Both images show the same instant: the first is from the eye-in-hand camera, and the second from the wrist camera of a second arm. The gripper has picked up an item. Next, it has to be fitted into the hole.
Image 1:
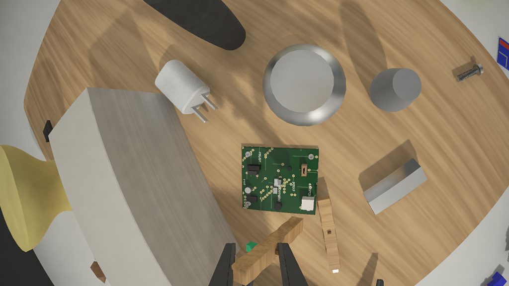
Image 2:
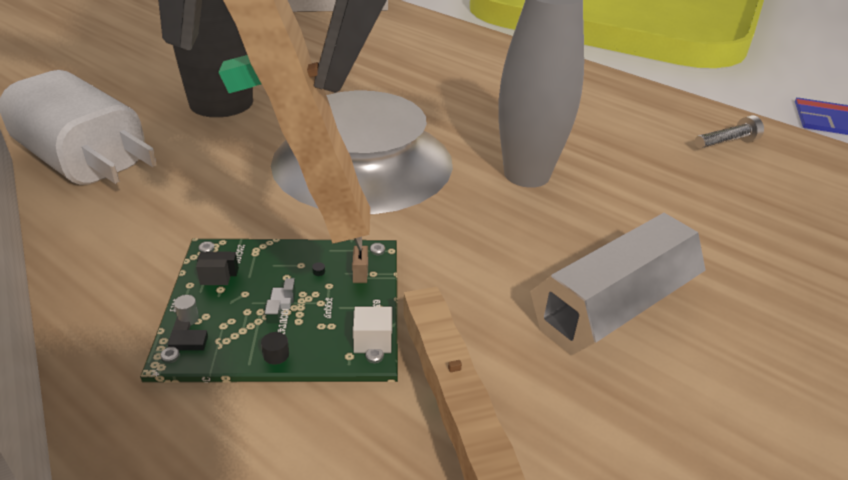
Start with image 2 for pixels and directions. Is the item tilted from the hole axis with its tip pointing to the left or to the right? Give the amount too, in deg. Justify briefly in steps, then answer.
Tip at [360, 244]
50 mm back along its center line: [266, 22]
If it were straight, that would be at [354, 9]
The difference has a component of 88.9 px to the left
At about 6.09 px/mm, that's 88.9 / 6.09 = 14.6 mm
Its tail end leans asin(14.6 / 50) = 17° that way, so its tip points to the right
=> 17 degrees right
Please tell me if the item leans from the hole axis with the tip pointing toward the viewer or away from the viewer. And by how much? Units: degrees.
0 degrees
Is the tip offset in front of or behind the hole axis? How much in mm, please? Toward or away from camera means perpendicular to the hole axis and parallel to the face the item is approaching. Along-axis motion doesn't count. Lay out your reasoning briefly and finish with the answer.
Image 2: tip at [360, 244], hole at [360, 254]
Image 1: tip at [300, 220], hole at [303, 171]
Let g be the gap along the axis, d the offset away from image 2's camera, and s the offset to the right in image 2
s ≈ 0.1 mm
In image 2 it looks 2.0 mm out along the axis: 0.77 g + 0.64 d = 2.0
In image 1 it looks 30.1 mm out along the axis: 0.23 g - 0.91 d - 0.36 s = 30.1
Solving: g = 24.9 mm, d = -26.8 mm
=> 26.8 mm in front
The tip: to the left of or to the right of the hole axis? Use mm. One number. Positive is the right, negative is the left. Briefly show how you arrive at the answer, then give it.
Tip at [360, 244], hole at [360, 254]
Gap along the axis ≈ 24.8 mm
Pushed straight in, it lands at [362, 327]
Its miss has a component of 0.4 px to the right
Scale that way ≈ 4.02 px/mm
Offset = 0.4 / 4.02 = 0.1 mm
=> 0.1
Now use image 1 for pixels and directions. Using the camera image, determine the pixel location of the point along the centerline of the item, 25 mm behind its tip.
[282, 237]
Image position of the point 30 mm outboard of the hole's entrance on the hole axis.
[299, 182]
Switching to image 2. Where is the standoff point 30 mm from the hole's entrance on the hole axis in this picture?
[357, 156]
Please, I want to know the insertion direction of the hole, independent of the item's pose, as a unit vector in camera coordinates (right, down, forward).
[-0.04, 0.78, 0.62]
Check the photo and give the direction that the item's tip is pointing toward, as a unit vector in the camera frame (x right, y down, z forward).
[0.25, 0.74, 0.62]
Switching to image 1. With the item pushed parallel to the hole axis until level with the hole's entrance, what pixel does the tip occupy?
[304, 206]
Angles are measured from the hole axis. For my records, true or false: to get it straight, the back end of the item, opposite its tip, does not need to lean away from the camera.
True
